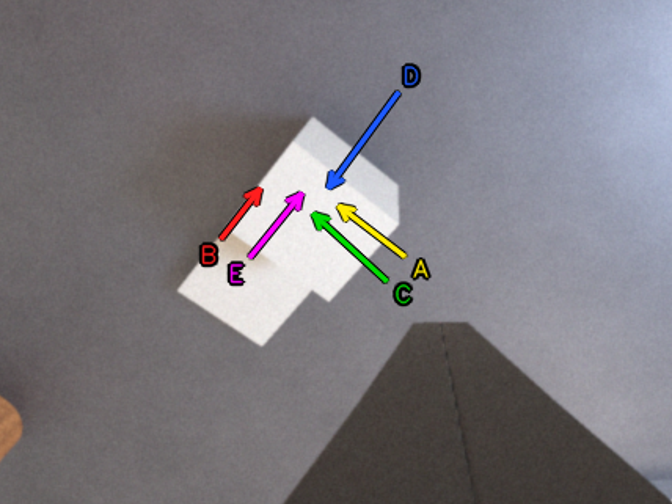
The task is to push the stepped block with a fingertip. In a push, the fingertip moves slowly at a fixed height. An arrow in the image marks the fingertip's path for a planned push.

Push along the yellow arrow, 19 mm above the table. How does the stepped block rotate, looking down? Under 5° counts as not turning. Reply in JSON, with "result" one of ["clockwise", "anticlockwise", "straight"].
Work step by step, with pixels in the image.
The push goes from [403, 255] to [340, 206].
In the image, it goes mostly left.
The center of mass is at [305, 221].
The push's line passes above the center of mass.
Pushing left, above the center of mass, turns it counterclockwise.
Answer: {"result": "anticlockwise"}
